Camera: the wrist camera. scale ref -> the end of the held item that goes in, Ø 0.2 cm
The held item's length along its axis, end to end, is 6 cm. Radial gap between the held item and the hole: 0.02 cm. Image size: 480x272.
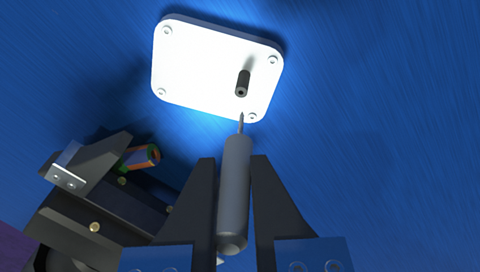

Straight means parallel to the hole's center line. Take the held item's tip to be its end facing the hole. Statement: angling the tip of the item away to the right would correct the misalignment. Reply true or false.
true
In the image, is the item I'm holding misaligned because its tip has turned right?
No
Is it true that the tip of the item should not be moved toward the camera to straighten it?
No
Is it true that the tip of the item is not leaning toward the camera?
Yes
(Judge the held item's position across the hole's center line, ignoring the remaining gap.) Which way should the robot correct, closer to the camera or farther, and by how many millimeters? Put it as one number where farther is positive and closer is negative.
-1.5 mm
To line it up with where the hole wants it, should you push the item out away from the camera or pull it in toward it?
Pull in
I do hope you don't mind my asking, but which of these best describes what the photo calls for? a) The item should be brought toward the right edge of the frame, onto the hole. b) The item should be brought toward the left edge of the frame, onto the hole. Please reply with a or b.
b
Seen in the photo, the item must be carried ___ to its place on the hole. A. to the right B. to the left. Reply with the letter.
B
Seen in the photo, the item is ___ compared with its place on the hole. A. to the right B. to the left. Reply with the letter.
A
